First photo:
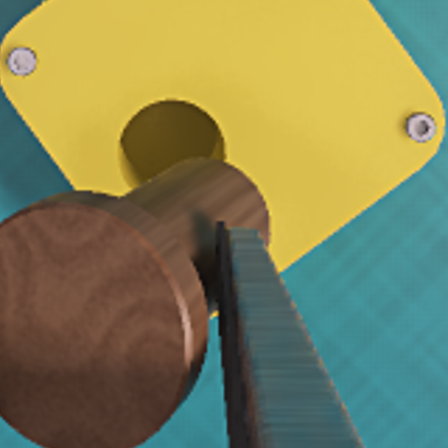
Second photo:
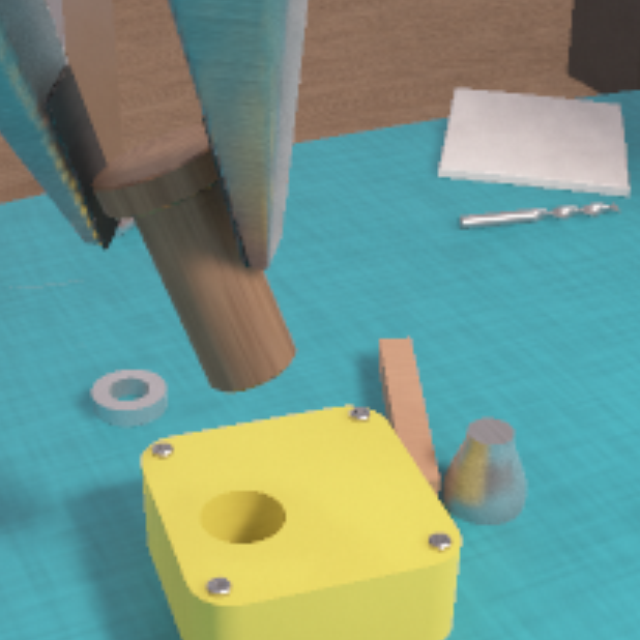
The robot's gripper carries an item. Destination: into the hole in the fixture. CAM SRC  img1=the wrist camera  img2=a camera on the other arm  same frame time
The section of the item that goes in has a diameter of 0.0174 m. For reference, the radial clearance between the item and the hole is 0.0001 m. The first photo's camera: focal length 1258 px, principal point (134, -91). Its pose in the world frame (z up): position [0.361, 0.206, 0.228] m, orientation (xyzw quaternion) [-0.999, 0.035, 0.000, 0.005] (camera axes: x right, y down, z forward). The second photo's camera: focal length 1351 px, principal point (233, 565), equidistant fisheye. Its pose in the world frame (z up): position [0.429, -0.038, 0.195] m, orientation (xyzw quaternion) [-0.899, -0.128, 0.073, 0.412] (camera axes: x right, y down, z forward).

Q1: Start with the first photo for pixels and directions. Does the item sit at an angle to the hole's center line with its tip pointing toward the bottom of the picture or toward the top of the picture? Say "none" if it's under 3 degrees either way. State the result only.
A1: none
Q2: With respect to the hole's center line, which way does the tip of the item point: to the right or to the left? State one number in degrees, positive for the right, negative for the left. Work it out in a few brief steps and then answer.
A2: Tip at (209, 221)
30 mm back along its center line: (124, 287)
If it were straight, that would be at (225, 287)
The difference has a component of 99.9 px to the left
At about 9.1 px/mm, that's 99.9 / 9.1 = 11.0 mm
Its rear end leans asin(11.0 / 30) = 22° that way, so its tip points to the right
Final answer: 22
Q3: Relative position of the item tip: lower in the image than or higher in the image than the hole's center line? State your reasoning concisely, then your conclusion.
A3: Tip at (209, 221), hole at (171, 153)
Gap along the axis ≈ 37.5 mm
Pushed straight in, it lands at (195, 166)
Its miss has a component of 12.8 px toward the bottom of the picture
Scale that way ≈ 6.16 px/mm
Offset = 12.8 / 6.16 = 2.1 mm
Final answer: lower
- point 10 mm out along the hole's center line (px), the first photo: (173, 165)
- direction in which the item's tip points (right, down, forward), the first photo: [0.37, -0.01, 0.93]
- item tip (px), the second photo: (254, 369)
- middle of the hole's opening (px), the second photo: (242, 516)
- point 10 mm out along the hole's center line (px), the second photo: (241, 477)
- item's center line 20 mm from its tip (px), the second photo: (213, 276)
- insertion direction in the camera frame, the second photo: [0.03, 0.76, 0.65]
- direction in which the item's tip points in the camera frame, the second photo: [0.37, 0.77, 0.52]
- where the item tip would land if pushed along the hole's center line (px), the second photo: (256, 526)
